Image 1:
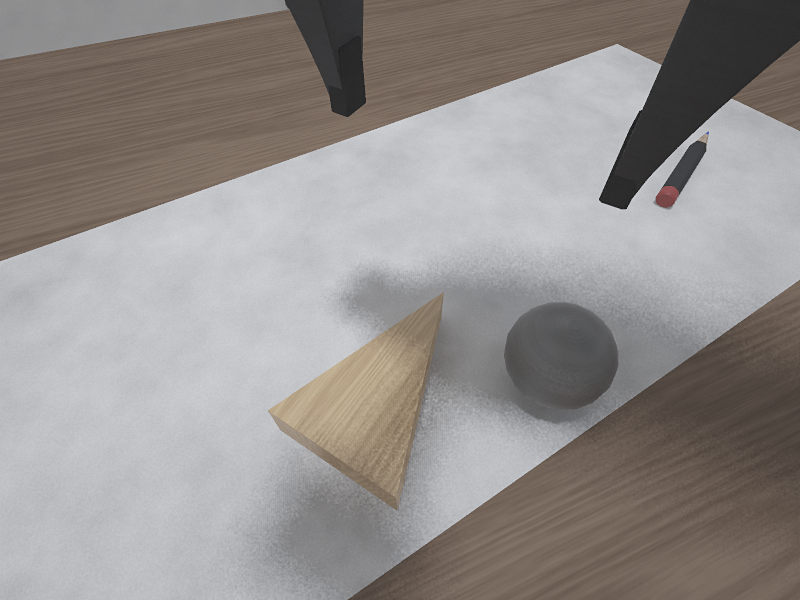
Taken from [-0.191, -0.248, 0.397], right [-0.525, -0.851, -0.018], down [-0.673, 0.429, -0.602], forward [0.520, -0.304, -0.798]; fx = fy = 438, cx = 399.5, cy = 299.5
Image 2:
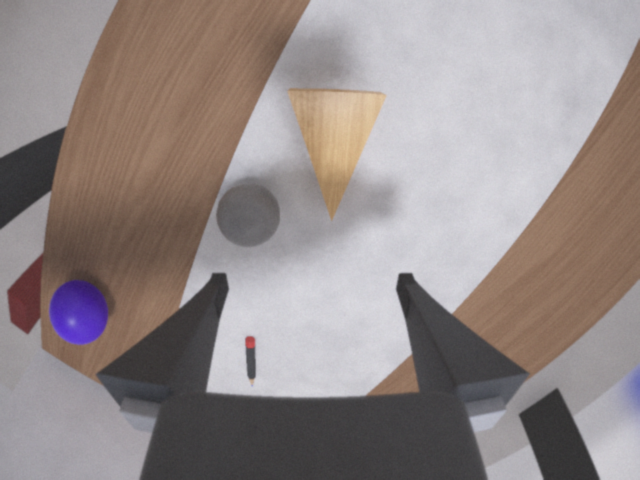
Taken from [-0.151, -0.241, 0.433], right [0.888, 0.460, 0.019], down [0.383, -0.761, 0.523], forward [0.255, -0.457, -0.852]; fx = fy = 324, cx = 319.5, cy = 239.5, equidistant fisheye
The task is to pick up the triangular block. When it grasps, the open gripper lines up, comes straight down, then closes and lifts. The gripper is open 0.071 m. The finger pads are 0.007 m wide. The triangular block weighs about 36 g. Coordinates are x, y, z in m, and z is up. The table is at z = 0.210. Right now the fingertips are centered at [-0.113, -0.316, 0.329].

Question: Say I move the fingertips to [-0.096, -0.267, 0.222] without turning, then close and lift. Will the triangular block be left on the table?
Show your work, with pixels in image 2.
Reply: Open fingertips: [315, 134] and [419, 138]
Their height above the table: 0.012 m
Way in: a finger hits the triangular block at [306, 130].
Answer: Yes.

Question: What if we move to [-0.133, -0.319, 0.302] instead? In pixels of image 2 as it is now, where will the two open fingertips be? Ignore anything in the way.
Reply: [200, 236] and [346, 236]

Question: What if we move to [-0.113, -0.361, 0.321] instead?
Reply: [207, 329] and [342, 332]

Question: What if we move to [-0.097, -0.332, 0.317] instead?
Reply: [253, 300] and [398, 299]

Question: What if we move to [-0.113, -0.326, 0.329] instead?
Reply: [221, 297] and [383, 297]
